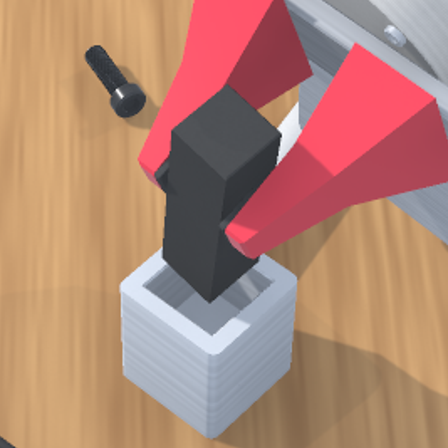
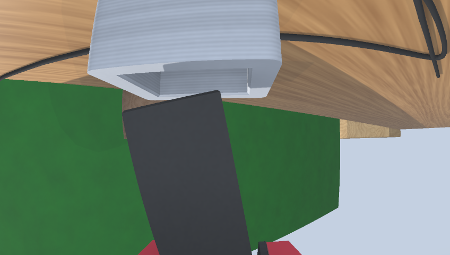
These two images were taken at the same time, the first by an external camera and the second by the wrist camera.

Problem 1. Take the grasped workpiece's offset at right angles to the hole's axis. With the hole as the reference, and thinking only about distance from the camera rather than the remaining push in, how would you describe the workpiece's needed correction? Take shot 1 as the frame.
Closer to the camera

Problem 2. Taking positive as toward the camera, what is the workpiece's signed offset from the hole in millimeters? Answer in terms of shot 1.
-3.8 mm

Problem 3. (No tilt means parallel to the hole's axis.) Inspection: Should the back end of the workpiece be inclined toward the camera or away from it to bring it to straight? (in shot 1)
The back end should be inclined 13° away from the camera.

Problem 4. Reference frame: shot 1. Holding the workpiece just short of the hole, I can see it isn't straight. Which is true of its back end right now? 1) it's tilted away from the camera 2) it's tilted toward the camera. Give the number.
2

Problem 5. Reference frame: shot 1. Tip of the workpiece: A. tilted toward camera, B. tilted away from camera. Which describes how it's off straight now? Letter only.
B

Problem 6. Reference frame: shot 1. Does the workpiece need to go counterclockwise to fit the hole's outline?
Yes

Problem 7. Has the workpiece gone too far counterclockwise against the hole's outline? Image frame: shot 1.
No

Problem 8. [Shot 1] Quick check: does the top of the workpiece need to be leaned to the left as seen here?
Yes.

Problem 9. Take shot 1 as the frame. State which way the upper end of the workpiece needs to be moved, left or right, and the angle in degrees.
Left, 3 degrees
